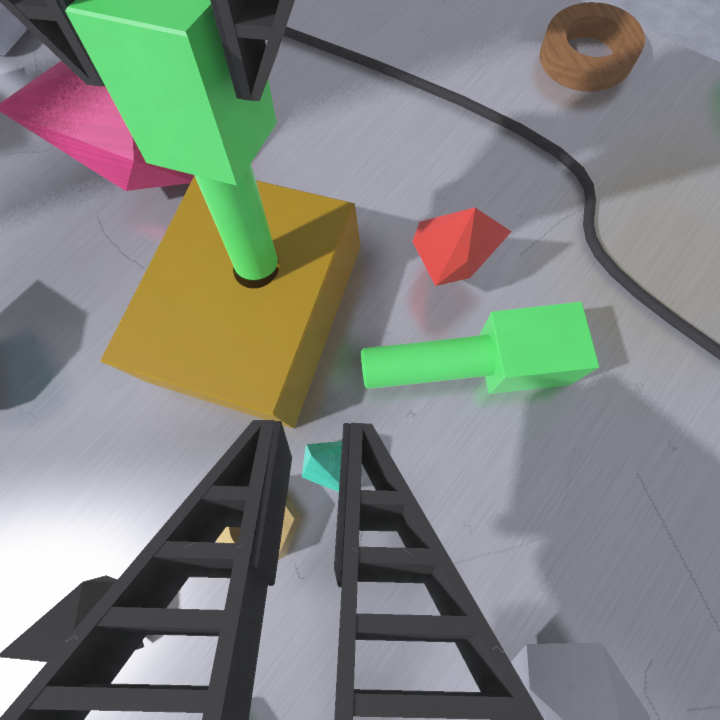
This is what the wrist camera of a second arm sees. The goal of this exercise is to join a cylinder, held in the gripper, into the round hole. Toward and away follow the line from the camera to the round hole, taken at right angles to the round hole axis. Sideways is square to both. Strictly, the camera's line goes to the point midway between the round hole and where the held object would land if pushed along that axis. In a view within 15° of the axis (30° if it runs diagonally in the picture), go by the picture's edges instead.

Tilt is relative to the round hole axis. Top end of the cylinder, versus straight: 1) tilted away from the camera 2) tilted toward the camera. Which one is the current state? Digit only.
1

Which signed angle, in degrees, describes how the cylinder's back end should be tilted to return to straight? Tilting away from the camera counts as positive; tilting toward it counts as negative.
-5.4°

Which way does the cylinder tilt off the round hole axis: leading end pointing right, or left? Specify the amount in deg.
Left, 8.1°
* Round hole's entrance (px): (256, 267)
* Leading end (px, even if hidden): (256, 264)
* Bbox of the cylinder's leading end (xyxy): [237, 249, 275, 279]
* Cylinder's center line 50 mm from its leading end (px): (212, 138)
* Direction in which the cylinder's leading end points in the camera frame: [-0.02, 0.43, 0.90]
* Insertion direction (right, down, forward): [0.05, 0.29, 0.96]
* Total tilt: 9.7°
